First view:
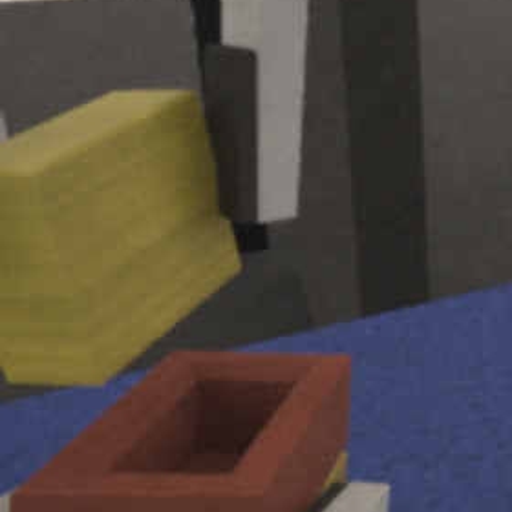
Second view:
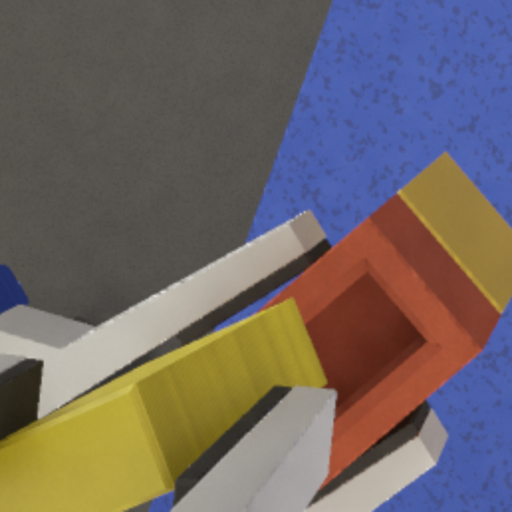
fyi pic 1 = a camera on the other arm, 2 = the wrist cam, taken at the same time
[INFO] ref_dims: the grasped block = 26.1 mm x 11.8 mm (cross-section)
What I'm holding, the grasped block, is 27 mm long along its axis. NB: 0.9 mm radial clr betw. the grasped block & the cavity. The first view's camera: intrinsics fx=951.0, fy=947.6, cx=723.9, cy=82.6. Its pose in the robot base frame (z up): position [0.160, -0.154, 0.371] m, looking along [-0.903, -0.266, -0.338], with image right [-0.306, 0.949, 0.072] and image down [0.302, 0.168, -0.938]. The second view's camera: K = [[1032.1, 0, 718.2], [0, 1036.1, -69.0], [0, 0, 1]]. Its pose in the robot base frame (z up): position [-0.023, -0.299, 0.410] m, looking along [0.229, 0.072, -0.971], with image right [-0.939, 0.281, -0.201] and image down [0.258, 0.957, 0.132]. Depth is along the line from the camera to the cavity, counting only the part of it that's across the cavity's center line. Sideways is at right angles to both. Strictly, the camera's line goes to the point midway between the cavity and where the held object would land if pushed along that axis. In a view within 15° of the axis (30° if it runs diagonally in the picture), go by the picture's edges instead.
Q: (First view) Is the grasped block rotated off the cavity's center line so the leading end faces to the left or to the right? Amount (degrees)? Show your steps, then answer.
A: Leading end at (136, 323)
20 mm back along its center line: (94, 179)
If it were straight, that would be at (139, 168)
The difference has a component of 44.2 px to the left
At about 9.73 px/mm, that's 44.2 / 9.73 = 4.5 mm
Its tail end leans asin(4.5 / 20) = 13° that way, so its leading end points to the right
Answer: Right, 13 deg
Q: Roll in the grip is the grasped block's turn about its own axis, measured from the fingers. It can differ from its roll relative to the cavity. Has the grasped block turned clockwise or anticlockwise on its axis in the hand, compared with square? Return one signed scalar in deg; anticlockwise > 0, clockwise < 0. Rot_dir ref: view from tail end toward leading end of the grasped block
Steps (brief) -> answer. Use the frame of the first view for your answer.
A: Across its leading end, its midline runs from (99, 323) to (175, 324)
Square in the fingers, that would run from (120, 311) to (154, 337)
So it's rolled about 32° anticlockwise
Answer: +32
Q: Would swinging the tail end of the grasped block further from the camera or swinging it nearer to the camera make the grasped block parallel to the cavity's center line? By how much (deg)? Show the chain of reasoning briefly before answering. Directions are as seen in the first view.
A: If it were straight, the grasped block would be seen about 71° from end-on
It's seen about 64° from end-on
Its tail end leans 71 - 64 = 7° nearer to the camera, so its leading end points further from the camera
Answer: Further, 7 deg
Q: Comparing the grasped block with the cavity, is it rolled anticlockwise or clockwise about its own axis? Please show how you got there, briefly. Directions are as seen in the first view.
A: Across its leading end, its midline runs from (99, 323) to (175, 324)
Matched to the cavity, that would run from (92, 329) to (181, 318)
So it's rolled about 15° clockwise
Answer: Clockwise
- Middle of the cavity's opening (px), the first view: (210, 410)
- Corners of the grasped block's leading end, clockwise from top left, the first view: (18, 383), (165, 273), (235, 274), (101, 386)
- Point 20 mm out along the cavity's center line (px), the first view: (214, 261)
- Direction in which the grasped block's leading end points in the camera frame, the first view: [0.06, 0.95, 0.32]
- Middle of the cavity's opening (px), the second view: (320, 374)
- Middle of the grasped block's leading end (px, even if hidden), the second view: (236, 371)
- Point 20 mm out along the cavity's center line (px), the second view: (260, 443)
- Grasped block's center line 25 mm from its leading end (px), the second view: (77, 467)
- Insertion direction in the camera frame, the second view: [-0.01, -0.01, 1.00]
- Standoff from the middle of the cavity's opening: 12.0 mm
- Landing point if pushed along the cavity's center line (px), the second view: (274, 335)
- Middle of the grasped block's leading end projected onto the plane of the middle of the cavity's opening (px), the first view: (135, 414)
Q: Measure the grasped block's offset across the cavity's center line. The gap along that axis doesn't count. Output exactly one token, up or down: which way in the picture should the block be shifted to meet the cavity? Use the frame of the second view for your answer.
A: down
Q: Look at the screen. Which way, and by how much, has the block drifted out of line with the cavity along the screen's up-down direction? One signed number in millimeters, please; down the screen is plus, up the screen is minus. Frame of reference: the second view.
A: -5.6 mm
